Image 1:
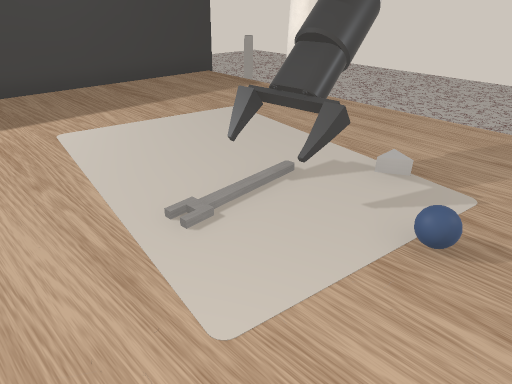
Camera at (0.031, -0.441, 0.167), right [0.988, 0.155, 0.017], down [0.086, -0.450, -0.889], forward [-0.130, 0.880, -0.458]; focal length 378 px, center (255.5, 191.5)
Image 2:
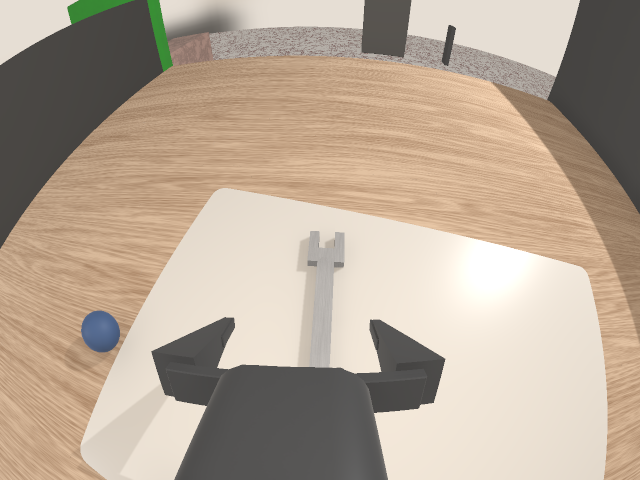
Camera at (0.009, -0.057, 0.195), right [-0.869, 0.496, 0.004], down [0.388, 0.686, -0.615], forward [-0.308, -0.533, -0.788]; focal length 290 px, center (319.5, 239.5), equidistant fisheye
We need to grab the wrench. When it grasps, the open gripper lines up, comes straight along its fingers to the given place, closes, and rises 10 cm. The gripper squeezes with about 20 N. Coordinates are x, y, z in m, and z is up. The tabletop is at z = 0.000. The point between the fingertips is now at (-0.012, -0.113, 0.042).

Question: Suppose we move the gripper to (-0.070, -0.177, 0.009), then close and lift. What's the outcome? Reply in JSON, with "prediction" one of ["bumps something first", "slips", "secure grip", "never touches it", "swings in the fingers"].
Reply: {"prediction": "slips"}

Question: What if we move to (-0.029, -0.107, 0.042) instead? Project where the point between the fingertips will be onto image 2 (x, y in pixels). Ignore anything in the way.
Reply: (334, 318)

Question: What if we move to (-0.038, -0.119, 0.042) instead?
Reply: (336, 296)

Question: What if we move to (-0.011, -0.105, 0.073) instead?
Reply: (304, 314)
